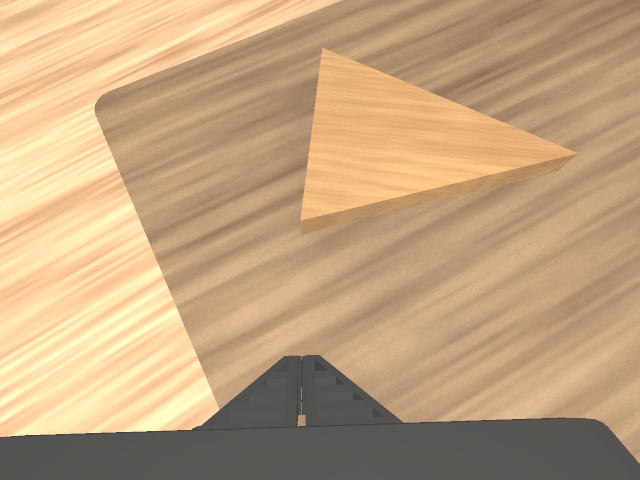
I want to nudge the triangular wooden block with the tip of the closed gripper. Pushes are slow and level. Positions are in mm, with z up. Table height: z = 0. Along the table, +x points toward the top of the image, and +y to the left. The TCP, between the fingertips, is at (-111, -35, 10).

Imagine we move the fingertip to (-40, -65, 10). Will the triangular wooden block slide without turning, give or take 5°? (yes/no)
no

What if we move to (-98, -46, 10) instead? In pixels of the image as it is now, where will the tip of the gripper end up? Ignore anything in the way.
(336, 319)
